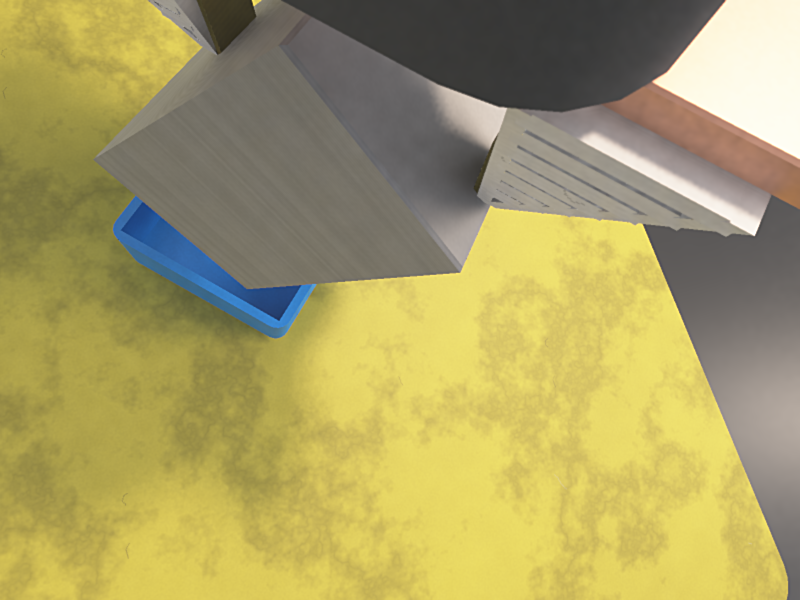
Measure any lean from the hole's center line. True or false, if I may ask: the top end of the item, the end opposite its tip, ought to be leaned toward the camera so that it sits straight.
False
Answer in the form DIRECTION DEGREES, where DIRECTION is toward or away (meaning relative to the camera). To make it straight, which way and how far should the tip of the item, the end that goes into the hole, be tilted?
toward 14
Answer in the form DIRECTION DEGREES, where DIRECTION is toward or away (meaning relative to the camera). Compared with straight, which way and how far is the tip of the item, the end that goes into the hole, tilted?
away 14
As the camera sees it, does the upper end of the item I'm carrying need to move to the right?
No
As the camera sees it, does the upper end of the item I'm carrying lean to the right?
Yes
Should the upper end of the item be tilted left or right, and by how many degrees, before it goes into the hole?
Left, 31 degrees
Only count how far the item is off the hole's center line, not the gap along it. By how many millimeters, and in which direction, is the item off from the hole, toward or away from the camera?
3.2 mm away from the camera
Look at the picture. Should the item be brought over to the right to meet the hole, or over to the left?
right
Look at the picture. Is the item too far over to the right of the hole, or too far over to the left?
left
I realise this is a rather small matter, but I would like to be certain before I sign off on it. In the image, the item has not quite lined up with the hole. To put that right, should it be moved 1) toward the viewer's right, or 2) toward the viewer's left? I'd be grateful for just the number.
1
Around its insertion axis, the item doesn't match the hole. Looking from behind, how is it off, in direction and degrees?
Clockwise by 2°
